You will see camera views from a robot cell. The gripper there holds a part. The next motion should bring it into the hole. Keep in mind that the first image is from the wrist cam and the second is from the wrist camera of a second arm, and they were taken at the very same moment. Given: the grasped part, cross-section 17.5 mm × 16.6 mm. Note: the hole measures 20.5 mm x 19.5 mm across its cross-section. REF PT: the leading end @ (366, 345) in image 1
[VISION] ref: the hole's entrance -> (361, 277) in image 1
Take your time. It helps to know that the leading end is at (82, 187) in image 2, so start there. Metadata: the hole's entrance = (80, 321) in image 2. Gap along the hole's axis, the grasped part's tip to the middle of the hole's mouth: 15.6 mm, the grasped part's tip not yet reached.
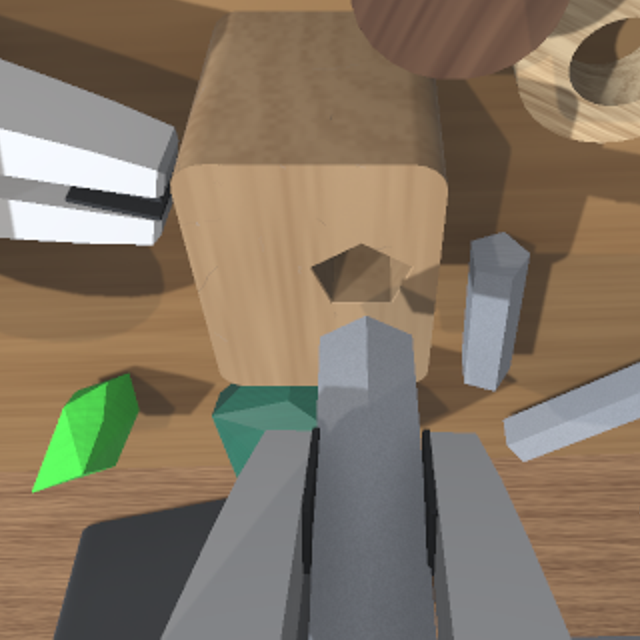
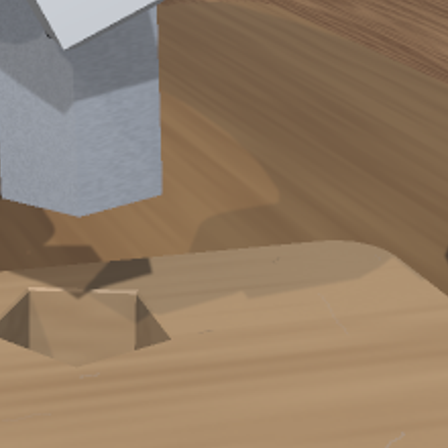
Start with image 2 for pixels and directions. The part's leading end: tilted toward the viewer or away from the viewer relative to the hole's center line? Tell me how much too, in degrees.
0.4 degrees toward

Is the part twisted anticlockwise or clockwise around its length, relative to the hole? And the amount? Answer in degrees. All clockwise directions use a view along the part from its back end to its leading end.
0.2 degrees clockwise

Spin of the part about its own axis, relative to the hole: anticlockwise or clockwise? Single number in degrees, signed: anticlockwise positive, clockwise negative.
-0.2

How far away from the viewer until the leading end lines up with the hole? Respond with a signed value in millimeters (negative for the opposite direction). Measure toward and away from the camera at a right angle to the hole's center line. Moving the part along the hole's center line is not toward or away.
-1
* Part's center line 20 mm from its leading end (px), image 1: (368, 444)
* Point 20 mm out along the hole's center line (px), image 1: (361, 364)
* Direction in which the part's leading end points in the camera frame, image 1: [-0.04, -0.65, 0.76]
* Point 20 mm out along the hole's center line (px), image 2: (82, 152)
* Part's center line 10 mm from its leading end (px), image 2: (78, 100)
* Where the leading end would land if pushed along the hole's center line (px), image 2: (80, 317)
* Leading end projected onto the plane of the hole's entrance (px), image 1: (366, 279)
